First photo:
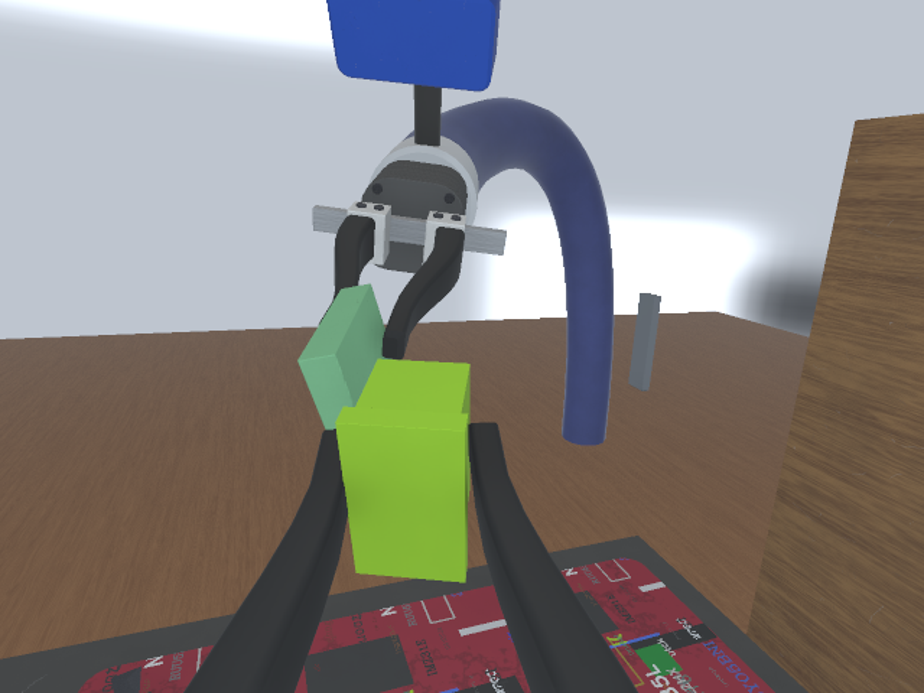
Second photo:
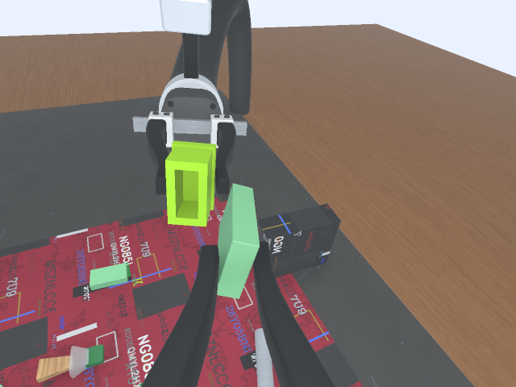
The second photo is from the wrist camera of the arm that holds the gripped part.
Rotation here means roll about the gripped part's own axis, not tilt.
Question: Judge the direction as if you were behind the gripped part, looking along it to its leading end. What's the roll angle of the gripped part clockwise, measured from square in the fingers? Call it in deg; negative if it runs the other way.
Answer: 19
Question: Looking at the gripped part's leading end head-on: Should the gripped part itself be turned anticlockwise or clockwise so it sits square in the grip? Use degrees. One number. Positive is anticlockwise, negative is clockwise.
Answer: -19
